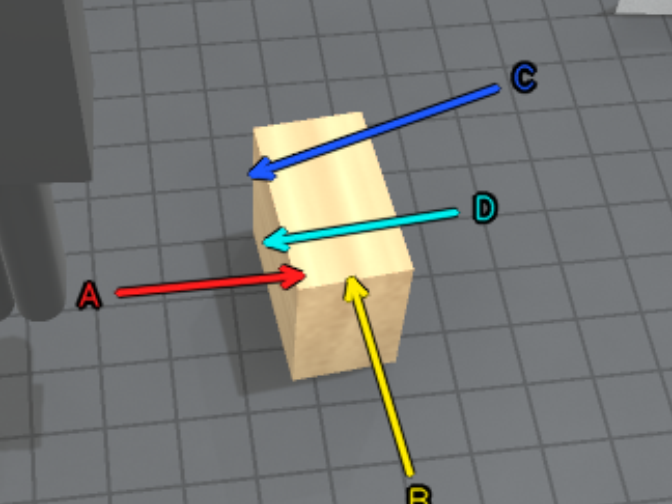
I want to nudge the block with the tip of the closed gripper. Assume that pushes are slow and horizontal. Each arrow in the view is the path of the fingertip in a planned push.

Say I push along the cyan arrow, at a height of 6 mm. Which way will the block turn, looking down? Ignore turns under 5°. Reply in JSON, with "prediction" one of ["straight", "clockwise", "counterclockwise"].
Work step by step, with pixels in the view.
The push goes from [455, 212] to [267, 242].
In the view, it goes mostly left.
The center of mass is at [326, 247]. Projected to the push's height, it's at [323, 279].
The push's line passes above the center of mass.
Pushing left, above the center of mass, turns it counterclockwise.
Answer: {"prediction": "counterclockwise"}
